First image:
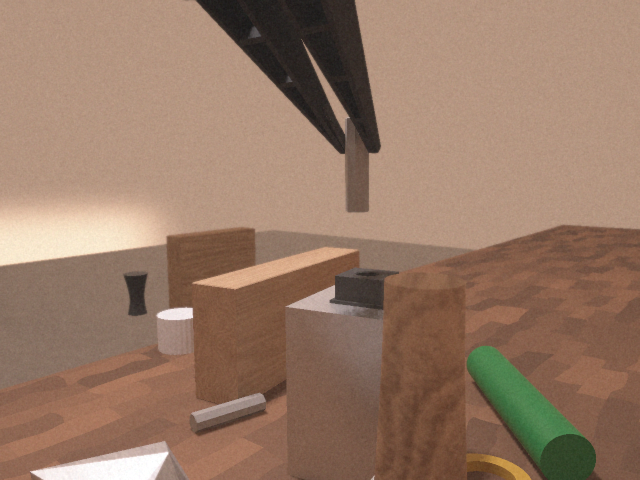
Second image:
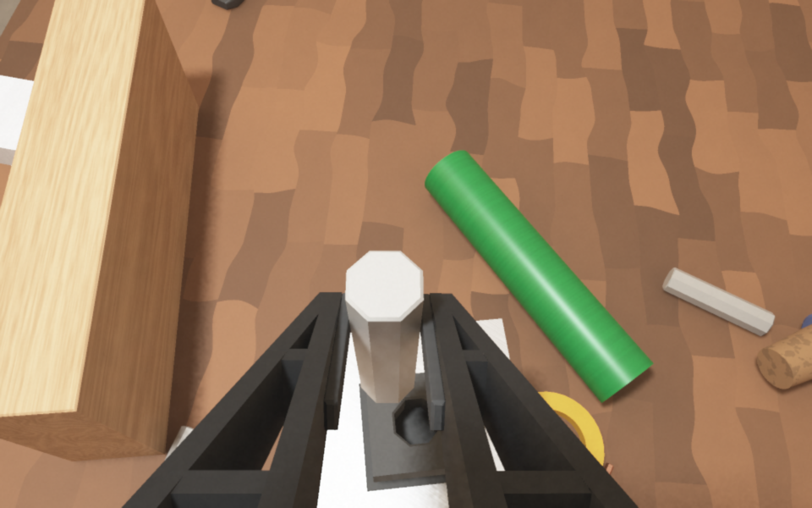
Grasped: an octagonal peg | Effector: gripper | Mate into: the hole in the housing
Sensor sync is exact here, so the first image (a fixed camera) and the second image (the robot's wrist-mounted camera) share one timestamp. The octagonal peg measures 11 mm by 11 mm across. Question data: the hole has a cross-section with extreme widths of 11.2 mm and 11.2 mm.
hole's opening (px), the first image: [367, 273]
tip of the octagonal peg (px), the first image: [357, 211]
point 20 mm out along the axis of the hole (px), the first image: [367, 234]
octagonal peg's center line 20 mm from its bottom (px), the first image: [356, 172]
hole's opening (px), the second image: [416, 420]
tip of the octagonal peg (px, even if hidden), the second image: [387, 377]
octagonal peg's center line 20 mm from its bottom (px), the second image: [386, 346]
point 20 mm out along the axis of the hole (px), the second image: [421, 402]
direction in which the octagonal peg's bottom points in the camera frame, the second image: [-0.02, 0.47, 0.88]
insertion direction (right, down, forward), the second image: [-0.03, 0.45, 0.89]
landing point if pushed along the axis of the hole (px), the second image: [386, 409]
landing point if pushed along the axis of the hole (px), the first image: [356, 271]
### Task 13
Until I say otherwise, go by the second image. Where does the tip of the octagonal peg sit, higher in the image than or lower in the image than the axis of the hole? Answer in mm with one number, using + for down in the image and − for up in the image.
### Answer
-3
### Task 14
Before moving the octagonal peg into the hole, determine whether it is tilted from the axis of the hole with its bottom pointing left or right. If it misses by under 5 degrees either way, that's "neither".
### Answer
neither
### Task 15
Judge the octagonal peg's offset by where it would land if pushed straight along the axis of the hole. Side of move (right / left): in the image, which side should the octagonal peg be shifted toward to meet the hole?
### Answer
Right
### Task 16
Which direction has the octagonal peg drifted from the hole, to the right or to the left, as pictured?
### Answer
It has drifted to the left.
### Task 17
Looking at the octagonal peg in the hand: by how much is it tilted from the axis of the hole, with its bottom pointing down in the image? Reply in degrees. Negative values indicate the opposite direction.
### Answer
1
